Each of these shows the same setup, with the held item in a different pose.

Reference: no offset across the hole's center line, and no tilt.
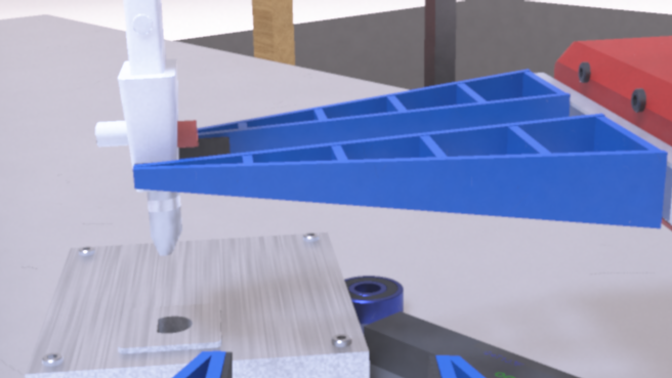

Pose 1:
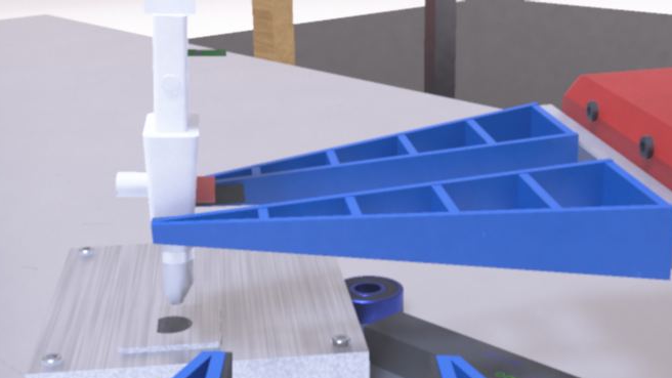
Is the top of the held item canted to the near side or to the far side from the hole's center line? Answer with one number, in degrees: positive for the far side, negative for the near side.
0
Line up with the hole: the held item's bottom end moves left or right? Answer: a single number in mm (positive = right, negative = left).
-1.4
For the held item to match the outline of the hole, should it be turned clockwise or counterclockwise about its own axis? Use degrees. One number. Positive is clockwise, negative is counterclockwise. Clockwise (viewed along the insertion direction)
0
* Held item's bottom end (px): (174, 302)
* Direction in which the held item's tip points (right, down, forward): [-0.02, 0.93, 0.36]
